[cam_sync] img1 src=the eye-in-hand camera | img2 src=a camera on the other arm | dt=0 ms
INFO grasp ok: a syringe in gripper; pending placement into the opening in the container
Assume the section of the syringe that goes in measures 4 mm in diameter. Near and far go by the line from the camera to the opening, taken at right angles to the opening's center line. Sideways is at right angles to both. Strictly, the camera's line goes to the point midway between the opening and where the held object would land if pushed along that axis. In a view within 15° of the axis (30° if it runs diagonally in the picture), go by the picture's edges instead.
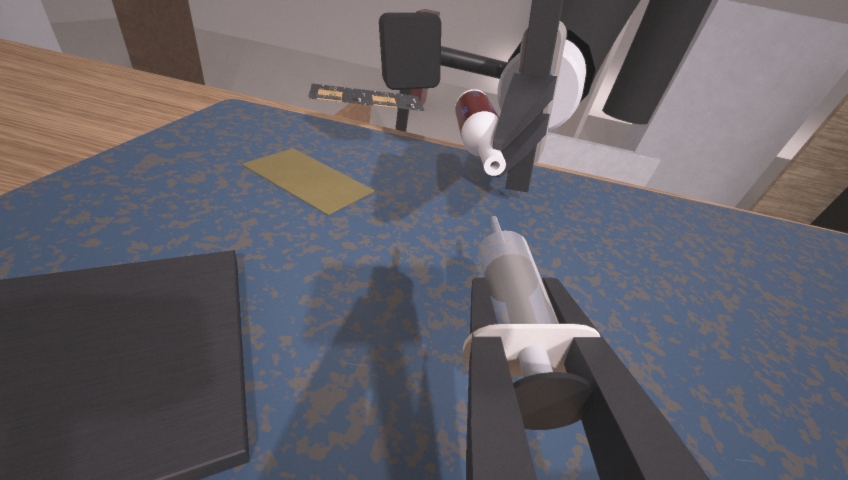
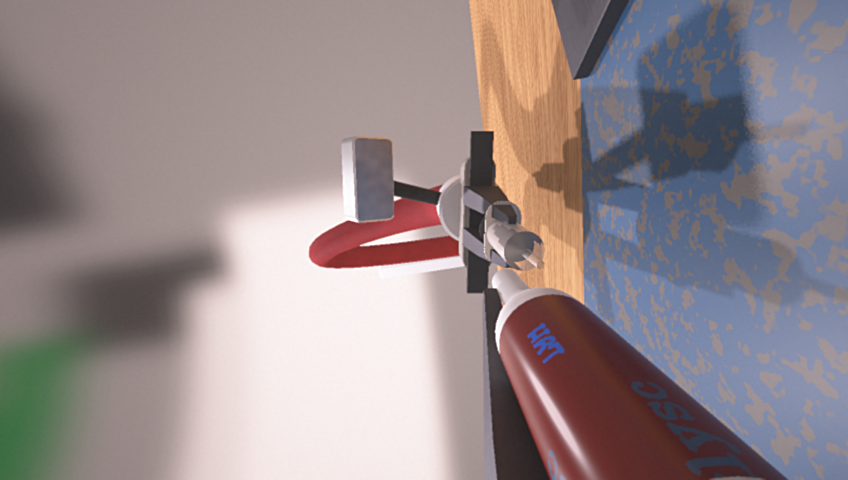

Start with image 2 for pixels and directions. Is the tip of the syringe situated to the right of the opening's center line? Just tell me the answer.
Yes

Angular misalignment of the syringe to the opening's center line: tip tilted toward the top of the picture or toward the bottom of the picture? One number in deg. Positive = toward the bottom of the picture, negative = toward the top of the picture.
0

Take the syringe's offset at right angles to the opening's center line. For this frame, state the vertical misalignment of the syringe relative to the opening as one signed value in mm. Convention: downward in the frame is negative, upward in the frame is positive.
+1.4 mm

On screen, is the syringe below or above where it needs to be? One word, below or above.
above

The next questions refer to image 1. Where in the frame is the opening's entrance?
(494, 165)

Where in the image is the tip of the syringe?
(493, 218)

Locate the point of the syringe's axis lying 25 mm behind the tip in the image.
(503, 253)

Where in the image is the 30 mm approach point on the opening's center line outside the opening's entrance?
(507, 197)

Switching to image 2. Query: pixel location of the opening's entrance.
(505, 281)

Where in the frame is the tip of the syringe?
(540, 265)

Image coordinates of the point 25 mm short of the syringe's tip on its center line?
(523, 250)

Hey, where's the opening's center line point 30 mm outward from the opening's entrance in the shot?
(490, 260)

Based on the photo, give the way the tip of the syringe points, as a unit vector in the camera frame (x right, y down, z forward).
[0.00, 0.20, -0.98]

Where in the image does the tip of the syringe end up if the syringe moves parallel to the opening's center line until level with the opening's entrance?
(555, 277)

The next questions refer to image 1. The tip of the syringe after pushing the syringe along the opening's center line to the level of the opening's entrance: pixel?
(487, 200)

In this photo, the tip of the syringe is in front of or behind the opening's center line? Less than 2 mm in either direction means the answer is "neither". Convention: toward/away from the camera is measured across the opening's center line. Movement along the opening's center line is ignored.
Behind

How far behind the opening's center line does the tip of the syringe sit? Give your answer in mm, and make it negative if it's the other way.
16.0
